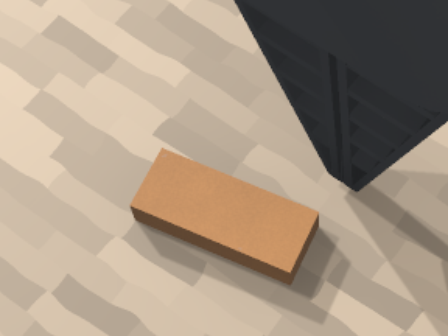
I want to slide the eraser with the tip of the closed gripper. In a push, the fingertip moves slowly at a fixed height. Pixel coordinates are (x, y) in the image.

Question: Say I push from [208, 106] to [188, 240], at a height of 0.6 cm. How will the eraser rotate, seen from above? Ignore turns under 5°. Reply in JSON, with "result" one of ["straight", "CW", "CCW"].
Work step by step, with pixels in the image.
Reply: In the image, it goes mostly down.
The center of mass is at [225, 216].
The push's line passes left of the center of mass.
Pushing down, left of the center of mass, turns it counterclockwise.
Answer: {"result": "CCW"}
